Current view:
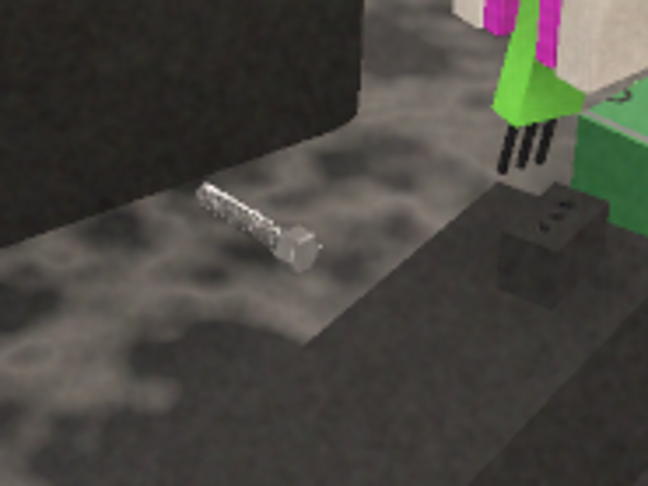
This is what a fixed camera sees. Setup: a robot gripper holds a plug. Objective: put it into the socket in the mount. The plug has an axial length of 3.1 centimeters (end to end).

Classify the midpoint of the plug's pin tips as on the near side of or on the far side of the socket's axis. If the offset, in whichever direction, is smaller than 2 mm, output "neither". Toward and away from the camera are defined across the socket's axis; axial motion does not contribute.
Far side
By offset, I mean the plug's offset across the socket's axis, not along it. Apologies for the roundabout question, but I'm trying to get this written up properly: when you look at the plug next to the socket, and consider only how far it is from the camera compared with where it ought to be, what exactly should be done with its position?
Move it closer to the camera
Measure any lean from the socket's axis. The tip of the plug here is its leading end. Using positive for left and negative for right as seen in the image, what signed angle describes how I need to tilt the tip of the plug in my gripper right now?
-8.9°
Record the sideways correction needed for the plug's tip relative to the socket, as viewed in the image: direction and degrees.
Right, 8.9°
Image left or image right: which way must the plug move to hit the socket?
Image right
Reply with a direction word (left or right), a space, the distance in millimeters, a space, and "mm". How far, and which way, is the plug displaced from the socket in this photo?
left 3.9 mm
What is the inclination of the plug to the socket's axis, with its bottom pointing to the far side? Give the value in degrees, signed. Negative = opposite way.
1.1
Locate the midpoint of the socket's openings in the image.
[556, 215]
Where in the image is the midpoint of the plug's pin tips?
[520, 167]
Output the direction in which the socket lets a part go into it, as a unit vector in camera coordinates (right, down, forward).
[-0.03, 0.93, 0.38]
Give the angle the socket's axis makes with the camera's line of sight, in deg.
58.5°
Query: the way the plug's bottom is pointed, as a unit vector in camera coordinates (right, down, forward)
[-0.18, 0.89, 0.41]
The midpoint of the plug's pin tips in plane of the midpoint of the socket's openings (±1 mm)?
Yes
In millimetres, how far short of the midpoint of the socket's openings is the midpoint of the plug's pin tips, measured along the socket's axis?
1.0 mm
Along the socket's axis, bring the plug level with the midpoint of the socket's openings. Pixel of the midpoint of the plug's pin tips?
[519, 175]
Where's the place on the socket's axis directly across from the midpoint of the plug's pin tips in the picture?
[556, 207]
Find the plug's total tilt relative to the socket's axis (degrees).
9.0°
